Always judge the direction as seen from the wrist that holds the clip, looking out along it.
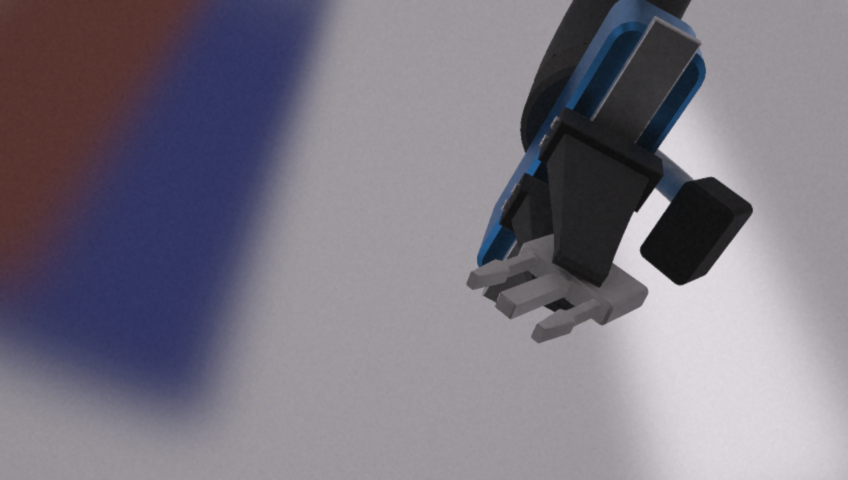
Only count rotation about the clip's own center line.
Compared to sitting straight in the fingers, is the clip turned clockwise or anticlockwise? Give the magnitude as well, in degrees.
clockwise, 7°
